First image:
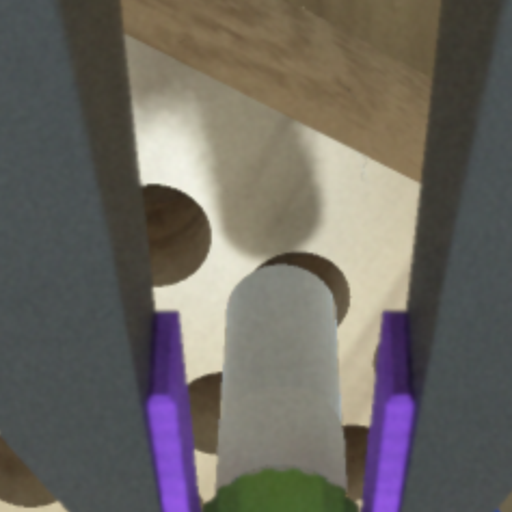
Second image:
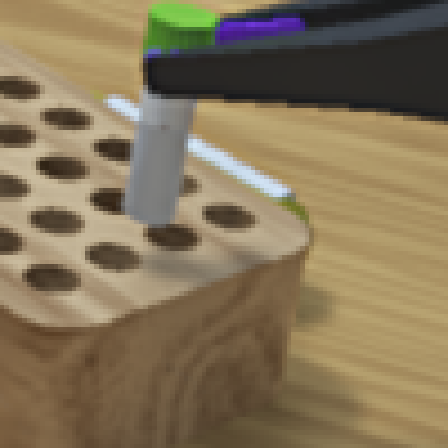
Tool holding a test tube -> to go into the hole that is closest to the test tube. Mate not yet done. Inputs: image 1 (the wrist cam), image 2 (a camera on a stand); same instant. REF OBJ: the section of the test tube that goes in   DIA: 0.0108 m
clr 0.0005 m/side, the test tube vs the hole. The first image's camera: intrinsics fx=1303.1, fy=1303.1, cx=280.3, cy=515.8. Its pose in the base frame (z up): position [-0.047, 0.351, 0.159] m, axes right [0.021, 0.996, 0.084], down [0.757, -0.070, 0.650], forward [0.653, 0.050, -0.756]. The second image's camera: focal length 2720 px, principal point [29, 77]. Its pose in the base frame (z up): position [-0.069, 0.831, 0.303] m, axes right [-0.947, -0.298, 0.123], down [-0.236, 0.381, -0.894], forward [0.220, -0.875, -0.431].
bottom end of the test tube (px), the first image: [280, 308]
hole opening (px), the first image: [295, 300]
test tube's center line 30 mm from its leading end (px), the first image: [280, 505]
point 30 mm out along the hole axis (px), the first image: [326, 474]
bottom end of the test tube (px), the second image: [148, 215]
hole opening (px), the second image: [113, 257]
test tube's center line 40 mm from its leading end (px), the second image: [181, 28]
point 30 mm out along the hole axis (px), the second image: [134, 124]
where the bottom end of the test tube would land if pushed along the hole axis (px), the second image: [141, 258]
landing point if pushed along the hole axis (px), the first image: [272, 257]
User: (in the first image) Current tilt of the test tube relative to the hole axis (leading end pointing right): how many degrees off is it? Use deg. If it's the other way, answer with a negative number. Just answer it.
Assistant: 5
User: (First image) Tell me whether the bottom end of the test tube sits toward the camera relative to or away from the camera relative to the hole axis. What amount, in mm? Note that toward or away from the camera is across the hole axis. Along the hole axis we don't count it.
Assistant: toward, 5.6 mm
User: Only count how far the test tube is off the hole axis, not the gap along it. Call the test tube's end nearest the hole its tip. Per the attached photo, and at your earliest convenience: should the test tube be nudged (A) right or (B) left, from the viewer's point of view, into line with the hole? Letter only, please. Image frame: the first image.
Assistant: A
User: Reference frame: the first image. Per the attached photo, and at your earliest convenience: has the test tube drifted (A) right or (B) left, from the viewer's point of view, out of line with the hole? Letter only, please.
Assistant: B
